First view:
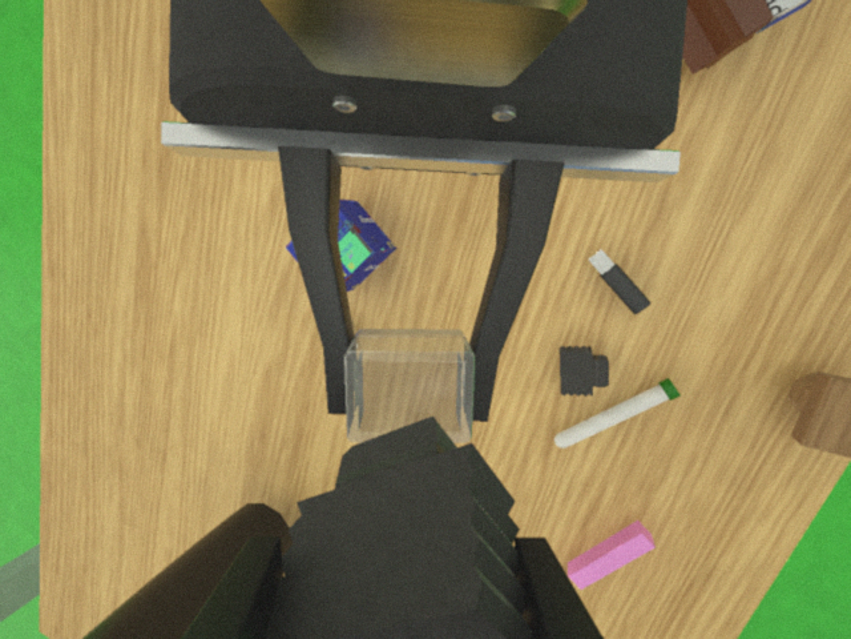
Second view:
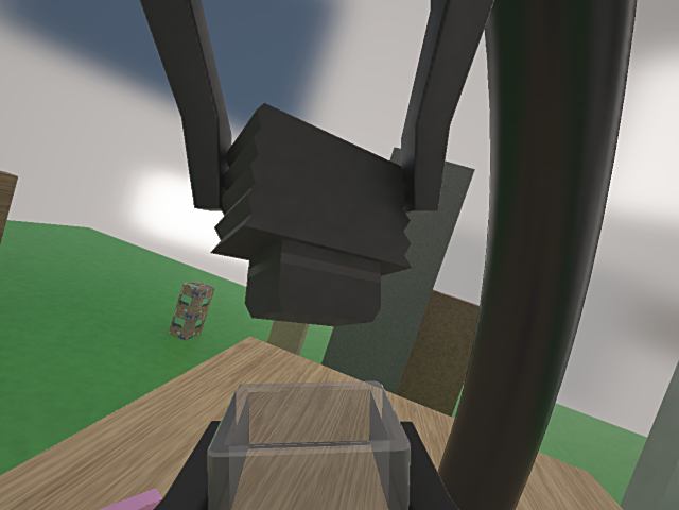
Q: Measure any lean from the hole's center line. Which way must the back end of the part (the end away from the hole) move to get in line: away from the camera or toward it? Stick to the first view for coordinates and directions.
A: Toward it

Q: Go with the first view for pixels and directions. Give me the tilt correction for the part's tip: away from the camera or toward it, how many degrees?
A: Away from the camera, 22°

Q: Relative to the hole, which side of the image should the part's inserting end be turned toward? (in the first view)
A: Left

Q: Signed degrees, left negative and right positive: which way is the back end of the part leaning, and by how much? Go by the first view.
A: -3°

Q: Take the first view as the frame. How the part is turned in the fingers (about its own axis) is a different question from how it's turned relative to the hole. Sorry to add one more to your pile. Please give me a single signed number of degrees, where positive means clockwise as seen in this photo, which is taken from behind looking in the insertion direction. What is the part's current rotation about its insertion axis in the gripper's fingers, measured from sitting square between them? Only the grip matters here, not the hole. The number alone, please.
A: -31

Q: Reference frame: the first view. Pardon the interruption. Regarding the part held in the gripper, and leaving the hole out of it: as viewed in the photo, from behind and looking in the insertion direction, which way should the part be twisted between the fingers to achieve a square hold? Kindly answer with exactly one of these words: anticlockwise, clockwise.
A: clockwise

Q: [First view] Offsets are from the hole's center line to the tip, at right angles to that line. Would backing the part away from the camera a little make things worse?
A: Yes

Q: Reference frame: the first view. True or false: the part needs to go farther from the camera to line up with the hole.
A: False

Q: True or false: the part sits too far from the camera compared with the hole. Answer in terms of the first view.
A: True

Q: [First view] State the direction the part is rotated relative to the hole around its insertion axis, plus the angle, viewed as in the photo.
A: counterclockwise, 30°
